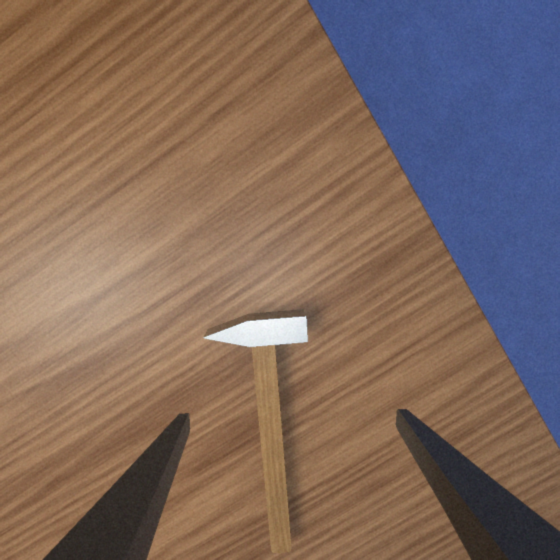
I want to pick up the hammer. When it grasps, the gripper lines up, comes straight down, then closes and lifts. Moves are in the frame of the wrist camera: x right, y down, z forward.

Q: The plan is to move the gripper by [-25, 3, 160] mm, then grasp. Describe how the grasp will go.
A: It's held firmly, and lifts cleanly.

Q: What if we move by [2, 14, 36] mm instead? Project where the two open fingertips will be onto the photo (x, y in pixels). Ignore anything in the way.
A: [213, 417] and [375, 414]

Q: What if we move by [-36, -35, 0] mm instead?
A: [96, 329] and [305, 327]

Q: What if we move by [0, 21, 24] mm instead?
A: [204, 445] and [378, 441]

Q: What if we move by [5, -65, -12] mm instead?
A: [195, 250] and [421, 250]

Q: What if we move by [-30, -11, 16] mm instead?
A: [132, 379] and [317, 376]

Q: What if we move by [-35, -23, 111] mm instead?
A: [183, 323] and [295, 322]

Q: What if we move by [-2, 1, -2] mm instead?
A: [184, 426] and [394, 422]

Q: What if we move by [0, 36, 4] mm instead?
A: [192, 505] and [392, 500]
